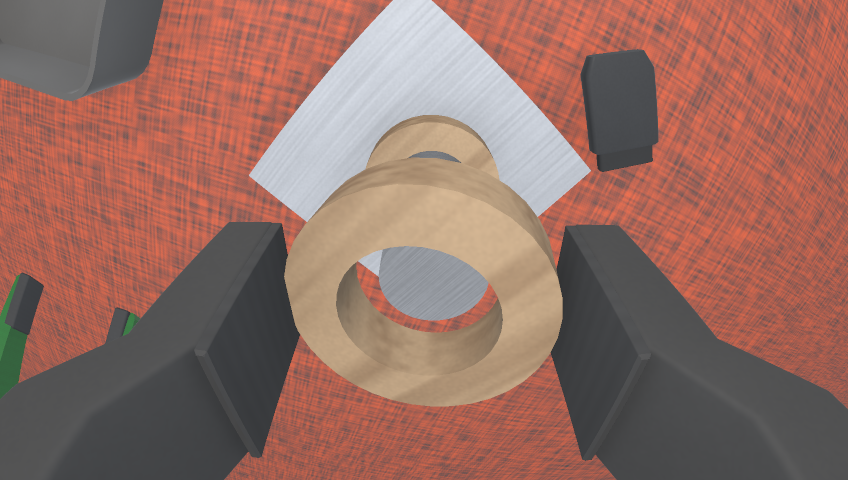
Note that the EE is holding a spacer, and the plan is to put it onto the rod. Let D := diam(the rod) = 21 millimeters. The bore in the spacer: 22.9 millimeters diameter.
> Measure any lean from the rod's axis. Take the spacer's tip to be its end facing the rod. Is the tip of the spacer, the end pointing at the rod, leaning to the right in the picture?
Yes
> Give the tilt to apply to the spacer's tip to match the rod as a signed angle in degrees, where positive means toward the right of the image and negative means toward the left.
-9°
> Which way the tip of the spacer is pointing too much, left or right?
It points too much to the right.
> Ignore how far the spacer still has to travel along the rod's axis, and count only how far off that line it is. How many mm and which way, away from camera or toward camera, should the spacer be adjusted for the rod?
8.1 mm away from the camera.
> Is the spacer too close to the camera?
Yes.
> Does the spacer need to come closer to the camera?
No.
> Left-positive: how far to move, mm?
-1.1 mm
